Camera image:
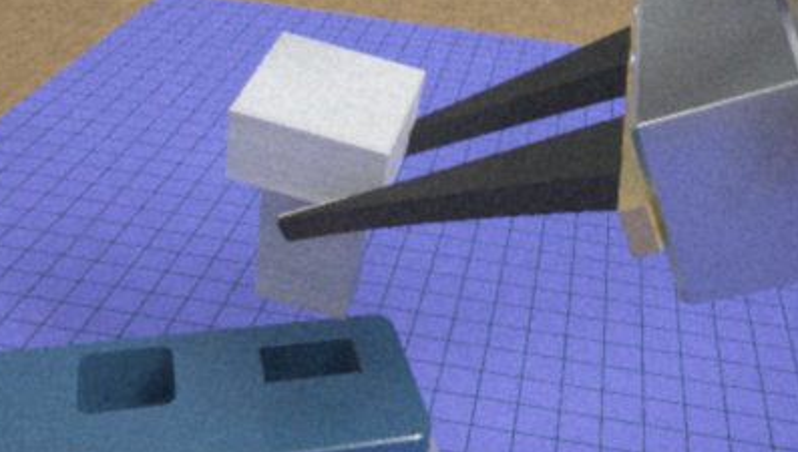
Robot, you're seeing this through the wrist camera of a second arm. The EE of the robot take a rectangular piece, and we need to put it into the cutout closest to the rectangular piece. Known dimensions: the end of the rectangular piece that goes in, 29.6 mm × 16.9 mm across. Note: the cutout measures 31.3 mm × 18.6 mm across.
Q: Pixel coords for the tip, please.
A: (308, 289)
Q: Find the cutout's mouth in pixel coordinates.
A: (310, 358)
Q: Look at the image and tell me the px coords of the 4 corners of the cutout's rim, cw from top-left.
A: (259, 346), (351, 336), (361, 370), (266, 381)
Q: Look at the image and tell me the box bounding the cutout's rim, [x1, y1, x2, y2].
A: [259, 336, 361, 381]
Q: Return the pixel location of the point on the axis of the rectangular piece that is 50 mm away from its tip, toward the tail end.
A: (323, 164)
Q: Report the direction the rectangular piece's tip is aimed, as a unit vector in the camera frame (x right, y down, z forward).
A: [-0.18, 0.69, 0.70]
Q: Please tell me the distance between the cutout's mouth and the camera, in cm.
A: 31.7 cm
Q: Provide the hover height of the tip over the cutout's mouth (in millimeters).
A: 25.8 mm
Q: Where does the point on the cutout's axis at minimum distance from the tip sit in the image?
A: (309, 294)
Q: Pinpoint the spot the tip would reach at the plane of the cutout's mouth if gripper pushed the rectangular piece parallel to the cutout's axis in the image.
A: (308, 352)
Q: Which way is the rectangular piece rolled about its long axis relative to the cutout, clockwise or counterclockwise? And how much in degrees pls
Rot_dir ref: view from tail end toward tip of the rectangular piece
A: clockwise, 26.2°
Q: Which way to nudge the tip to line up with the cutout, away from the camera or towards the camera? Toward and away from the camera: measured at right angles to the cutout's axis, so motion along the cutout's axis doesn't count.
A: towards
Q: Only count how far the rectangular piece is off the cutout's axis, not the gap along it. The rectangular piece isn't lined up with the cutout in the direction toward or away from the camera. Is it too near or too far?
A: Too far
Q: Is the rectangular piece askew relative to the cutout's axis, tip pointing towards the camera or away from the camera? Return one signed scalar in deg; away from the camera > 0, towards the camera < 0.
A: 9.9
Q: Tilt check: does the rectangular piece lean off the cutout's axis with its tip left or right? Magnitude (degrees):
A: left, 5.1°
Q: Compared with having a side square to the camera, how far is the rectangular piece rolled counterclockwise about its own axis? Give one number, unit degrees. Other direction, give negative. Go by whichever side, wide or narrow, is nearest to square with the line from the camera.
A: -12.7
